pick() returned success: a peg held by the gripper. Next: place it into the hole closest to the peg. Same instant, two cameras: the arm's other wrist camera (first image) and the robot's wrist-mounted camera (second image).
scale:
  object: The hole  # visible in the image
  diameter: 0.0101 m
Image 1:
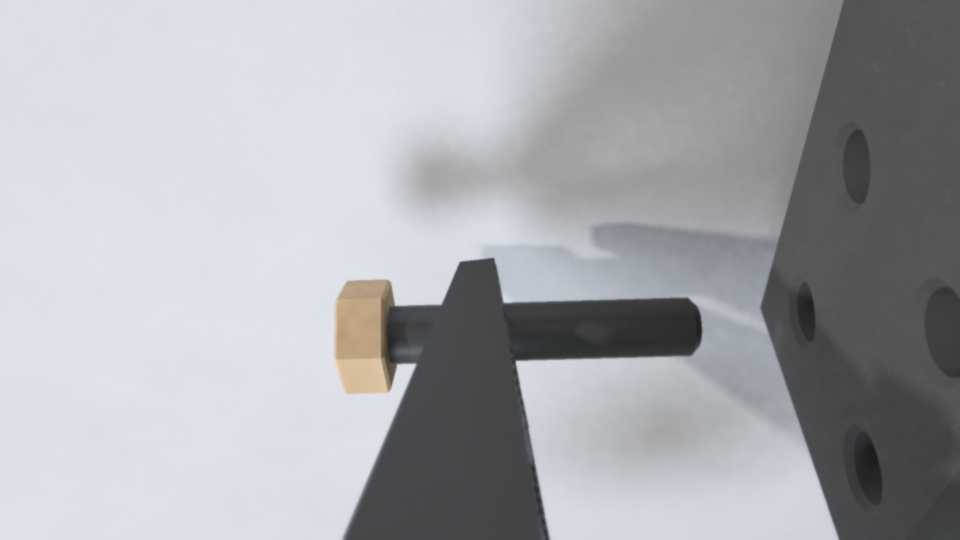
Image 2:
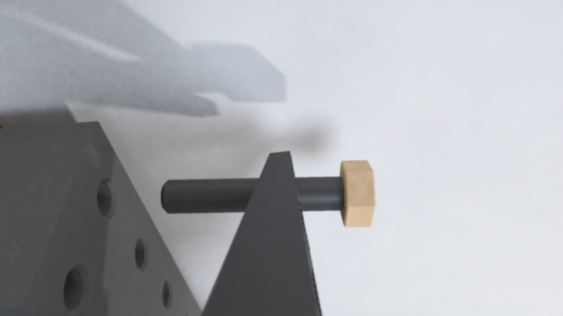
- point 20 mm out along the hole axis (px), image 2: (174, 194)
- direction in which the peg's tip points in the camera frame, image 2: [-1.00, 0.02, 0.02]
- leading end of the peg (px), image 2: (164, 196)

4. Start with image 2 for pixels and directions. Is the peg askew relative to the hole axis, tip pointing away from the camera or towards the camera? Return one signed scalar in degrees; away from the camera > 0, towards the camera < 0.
-3
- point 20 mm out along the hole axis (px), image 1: (679, 320)
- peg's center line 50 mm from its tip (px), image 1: (397, 334)
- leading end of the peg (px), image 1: (696, 326)

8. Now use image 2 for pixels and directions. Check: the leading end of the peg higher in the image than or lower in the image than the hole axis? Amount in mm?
lower, 0.6 mm

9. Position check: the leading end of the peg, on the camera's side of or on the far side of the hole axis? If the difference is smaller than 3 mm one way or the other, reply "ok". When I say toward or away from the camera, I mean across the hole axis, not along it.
ok

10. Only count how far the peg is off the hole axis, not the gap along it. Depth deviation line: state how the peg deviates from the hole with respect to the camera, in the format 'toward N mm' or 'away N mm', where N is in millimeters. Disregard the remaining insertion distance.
toward 1.1 mm
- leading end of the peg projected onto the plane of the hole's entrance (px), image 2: (105, 200)

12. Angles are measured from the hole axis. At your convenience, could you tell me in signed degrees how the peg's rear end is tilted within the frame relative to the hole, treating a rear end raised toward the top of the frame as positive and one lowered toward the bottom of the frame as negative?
-3°
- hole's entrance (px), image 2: (107, 198)
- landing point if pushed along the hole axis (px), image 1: (802, 319)
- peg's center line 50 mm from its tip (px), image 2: (338, 193)
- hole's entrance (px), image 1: (801, 312)

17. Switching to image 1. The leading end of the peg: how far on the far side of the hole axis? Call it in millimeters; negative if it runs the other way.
-0.3
